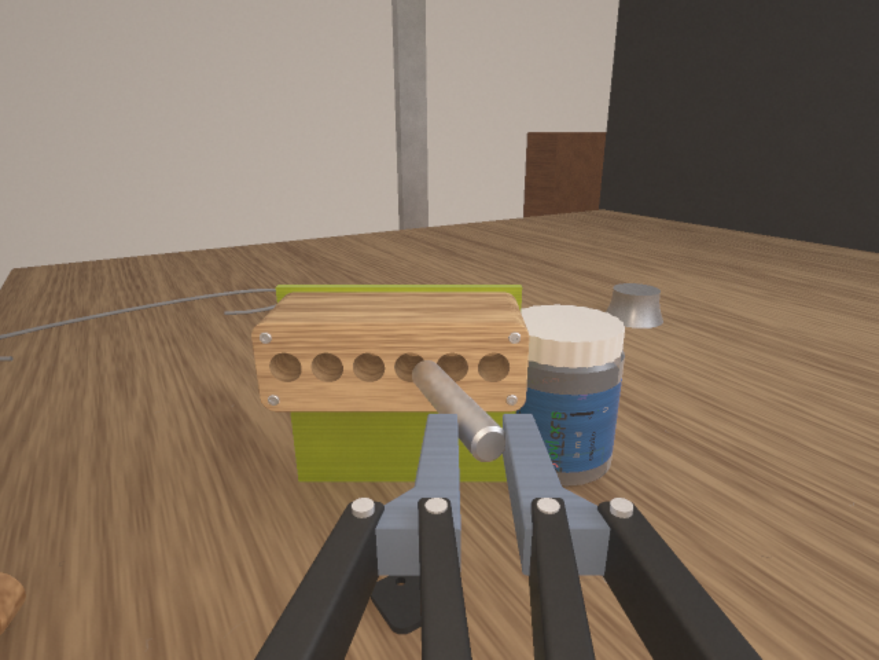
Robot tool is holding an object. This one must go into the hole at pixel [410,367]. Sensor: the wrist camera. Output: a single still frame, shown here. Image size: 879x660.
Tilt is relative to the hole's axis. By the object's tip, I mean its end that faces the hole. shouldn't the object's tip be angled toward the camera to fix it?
yes
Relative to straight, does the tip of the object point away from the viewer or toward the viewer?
away
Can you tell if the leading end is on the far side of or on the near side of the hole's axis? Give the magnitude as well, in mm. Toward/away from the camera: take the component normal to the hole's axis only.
Far side, 0.3 mm
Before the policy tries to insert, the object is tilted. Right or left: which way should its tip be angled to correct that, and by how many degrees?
Right, 19.2 degrees
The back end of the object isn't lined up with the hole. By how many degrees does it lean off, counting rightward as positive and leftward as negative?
+19.2°
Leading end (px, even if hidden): x=425, y=373
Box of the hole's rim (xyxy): [394, 352, 426, 382]
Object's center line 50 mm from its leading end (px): x=478, y=432
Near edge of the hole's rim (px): x=412, y=353
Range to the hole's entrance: 20.2 cm
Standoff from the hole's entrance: 2.5 mm
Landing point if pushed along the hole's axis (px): x=425, y=370
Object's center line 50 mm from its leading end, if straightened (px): x=417, y=447
